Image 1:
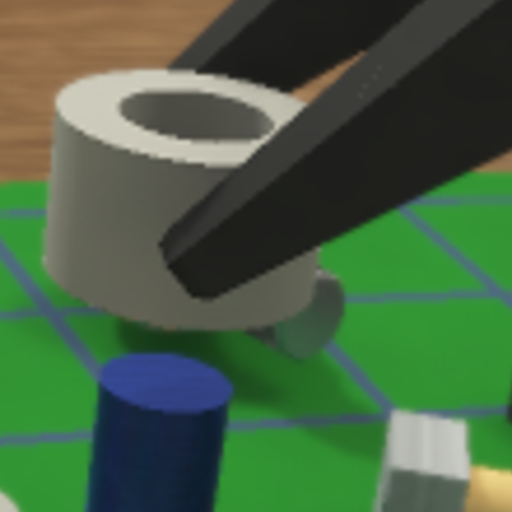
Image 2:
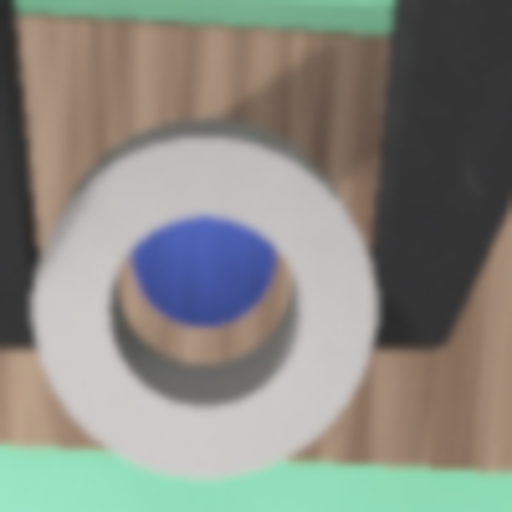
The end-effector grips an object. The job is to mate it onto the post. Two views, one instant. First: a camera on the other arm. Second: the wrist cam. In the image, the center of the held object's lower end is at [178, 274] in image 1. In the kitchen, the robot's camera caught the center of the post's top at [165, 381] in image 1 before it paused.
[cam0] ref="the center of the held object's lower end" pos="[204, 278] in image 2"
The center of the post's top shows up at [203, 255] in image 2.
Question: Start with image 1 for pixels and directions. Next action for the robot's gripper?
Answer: It's lined up and straight, so slide it straight on.
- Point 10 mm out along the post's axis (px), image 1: [176, 292]
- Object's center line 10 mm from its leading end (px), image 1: [188, 181]
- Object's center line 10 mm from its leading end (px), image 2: [204, 297]
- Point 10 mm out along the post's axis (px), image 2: [203, 273]
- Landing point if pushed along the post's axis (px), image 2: [204, 256]
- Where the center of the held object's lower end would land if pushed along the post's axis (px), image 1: [165, 382]

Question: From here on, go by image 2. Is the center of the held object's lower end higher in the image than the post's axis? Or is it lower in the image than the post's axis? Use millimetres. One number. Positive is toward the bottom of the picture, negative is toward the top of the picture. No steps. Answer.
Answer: 0

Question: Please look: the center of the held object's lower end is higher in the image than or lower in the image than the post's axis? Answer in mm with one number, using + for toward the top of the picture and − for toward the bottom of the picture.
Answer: 0

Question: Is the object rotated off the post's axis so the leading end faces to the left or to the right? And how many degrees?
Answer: 0 degrees
